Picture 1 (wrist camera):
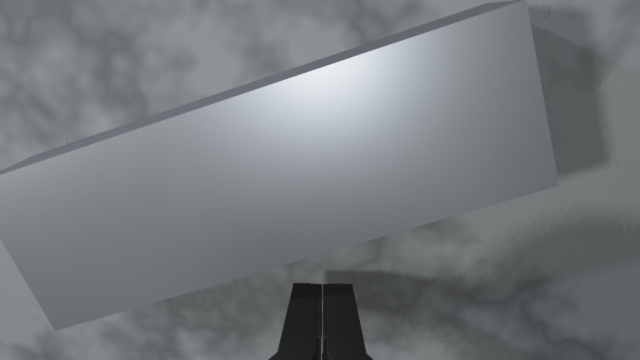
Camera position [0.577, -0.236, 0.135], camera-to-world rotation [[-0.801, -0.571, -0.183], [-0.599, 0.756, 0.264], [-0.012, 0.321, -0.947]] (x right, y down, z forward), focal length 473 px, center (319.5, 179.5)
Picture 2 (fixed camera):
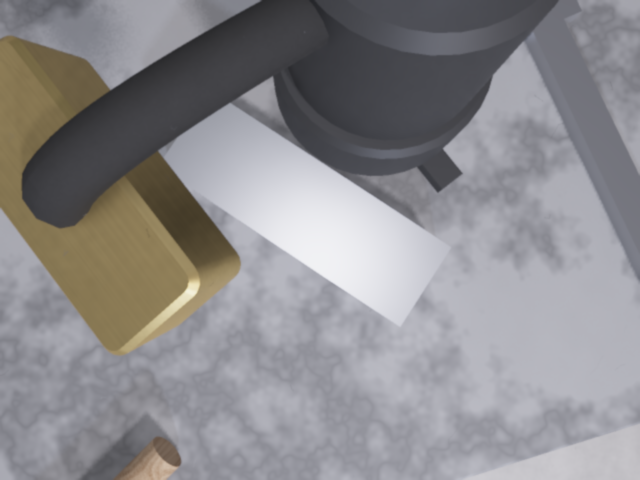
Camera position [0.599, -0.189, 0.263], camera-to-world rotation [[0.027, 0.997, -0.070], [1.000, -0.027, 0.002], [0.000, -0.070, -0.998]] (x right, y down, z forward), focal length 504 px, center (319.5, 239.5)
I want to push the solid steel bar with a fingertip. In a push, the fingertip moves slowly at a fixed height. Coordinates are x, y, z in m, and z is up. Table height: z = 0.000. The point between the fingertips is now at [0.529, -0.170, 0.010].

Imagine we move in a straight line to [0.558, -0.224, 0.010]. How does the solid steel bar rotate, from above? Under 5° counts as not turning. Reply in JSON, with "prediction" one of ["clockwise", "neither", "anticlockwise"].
{"prediction": "anticlockwise"}

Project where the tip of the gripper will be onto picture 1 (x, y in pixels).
[356, 101]

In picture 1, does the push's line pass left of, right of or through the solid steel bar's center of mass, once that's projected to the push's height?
Right of it

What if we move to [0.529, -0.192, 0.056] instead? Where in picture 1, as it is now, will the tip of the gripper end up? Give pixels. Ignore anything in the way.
[385, 355]
